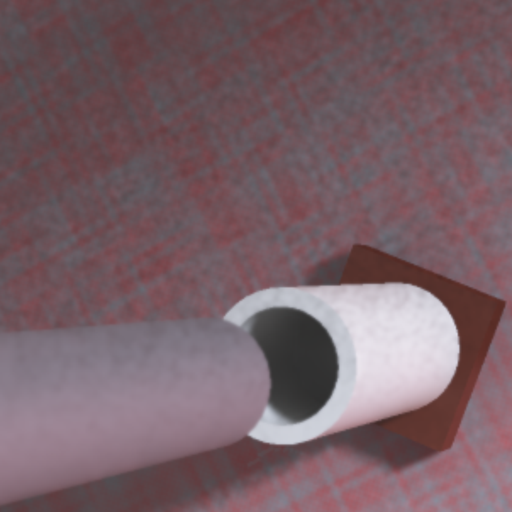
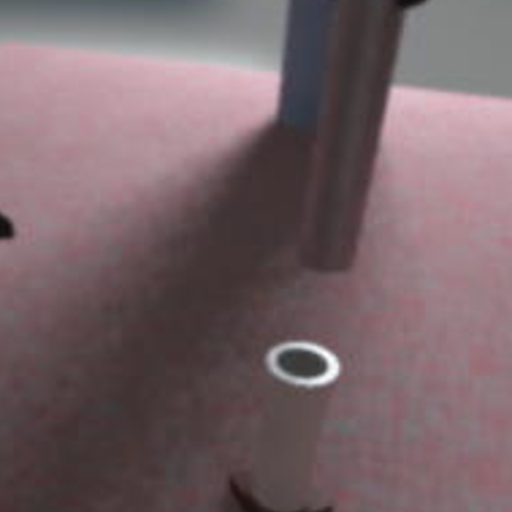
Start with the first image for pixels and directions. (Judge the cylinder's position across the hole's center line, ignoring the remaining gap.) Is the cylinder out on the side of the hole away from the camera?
No

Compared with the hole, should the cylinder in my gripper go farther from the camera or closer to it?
It should go farther from the camera.

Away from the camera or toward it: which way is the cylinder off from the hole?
toward
